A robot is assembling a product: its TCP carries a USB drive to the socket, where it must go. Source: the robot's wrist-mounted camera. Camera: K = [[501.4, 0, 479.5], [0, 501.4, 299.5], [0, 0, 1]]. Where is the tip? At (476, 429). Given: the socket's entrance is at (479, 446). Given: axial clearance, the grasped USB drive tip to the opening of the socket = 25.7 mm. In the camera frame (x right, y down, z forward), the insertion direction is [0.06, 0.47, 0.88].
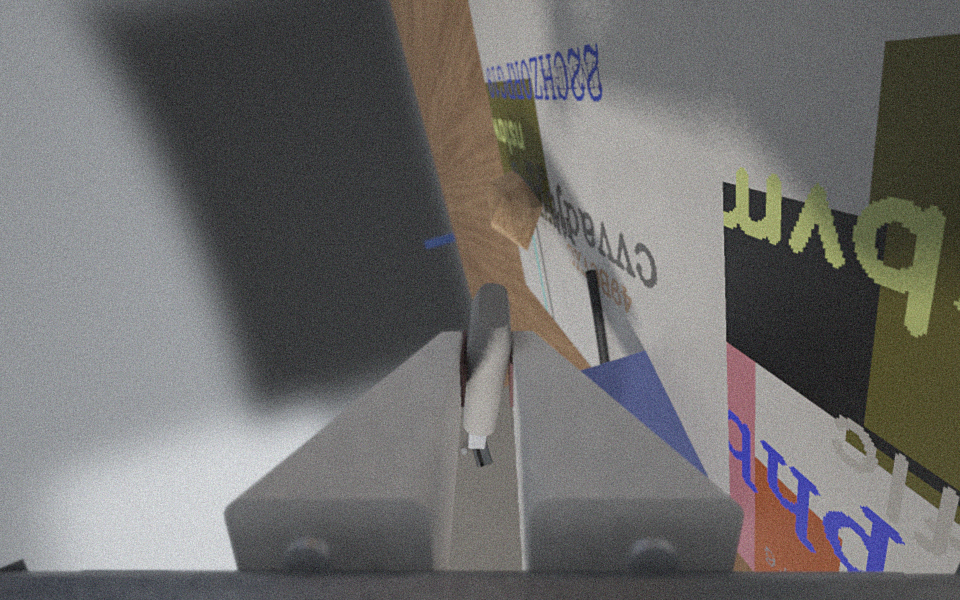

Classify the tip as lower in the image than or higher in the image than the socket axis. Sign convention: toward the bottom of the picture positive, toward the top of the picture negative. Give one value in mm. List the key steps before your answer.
Tip at (476, 429), socket at (479, 446)
Gap along the axis ≈ 25.7 mm
Pushed straight in, it lands at (481, 448)
Its miss has a component of 1.7 px toward the bottom of the picture
Scale that way ≈ 3.14 px/mm
Offset = 1.7 / 3.14 = 0.5 mm
Answer: 0.5
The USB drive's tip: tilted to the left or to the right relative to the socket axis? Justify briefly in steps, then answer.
Tip at (476, 429)
50 mm back along its center line: (493, 306)
If it were straight, that would be at (460, 366)
The difference has a component of 32.2 px to the right
At about 5.0 px/mm, that's 32.2 / 5.0 = 6.4 mm
Its tail end leans asin(6.4 / 50) = 7° that way, so its tip points to the left
Answer: left
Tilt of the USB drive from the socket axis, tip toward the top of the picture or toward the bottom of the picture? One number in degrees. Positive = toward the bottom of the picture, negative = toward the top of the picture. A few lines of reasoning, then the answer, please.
Tip at (476, 429)
50 mm back along its center line: (493, 306)
If it were straight, that would be at (460, 366)
The difference has a component of 63.7 px toward the top of the picture
At about 4.59 px/mm, that's 63.7 / 4.59 = 13.9 mm
Its tail end leans asin(13.9 / 50) = 16° that way, so its tip points toward the bottom of the picture
Answer: 16
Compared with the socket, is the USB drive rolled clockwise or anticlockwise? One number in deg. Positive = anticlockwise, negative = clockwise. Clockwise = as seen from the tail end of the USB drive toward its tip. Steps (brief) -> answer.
Across its tip, its midline runs from (468, 428) to (484, 429)
Matched to the socket, that would run from (469, 430) to (484, 427)
So it's rolled about 17° clockwise
Answer: -17
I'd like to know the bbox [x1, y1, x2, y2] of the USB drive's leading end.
[468, 410, 484, 449]
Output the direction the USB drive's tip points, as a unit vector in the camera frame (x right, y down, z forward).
[-0.07, 0.69, 0.72]
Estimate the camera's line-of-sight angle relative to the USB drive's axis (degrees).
30°
